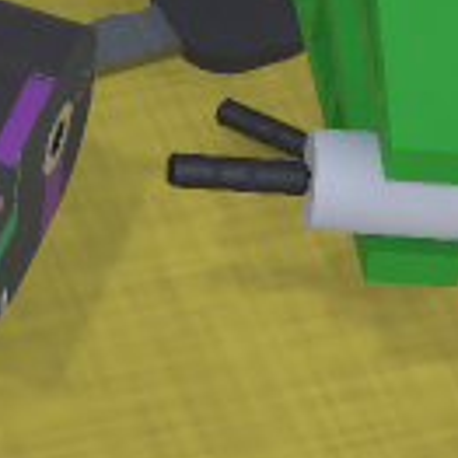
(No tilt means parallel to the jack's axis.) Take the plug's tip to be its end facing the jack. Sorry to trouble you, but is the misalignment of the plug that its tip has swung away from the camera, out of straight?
No
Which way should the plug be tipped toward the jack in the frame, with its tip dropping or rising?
rising
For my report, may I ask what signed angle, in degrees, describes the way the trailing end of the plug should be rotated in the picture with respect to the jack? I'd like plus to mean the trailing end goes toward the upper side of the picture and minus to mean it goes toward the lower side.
-14°
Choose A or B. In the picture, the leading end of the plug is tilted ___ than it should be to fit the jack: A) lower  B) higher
A
